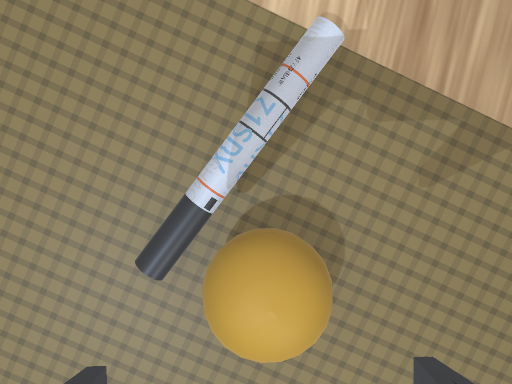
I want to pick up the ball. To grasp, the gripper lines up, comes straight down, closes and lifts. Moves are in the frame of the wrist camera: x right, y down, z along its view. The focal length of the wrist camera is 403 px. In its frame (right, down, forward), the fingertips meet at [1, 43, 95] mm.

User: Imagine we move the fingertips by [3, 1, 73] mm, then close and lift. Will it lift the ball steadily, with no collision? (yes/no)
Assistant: yes

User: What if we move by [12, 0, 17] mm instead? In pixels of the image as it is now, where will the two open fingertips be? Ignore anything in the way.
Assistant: [172, 352] and [431, 344]

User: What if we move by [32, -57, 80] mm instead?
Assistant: [249, 162] and [415, 158]

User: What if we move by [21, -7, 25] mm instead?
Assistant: [208, 319] and [451, 312]
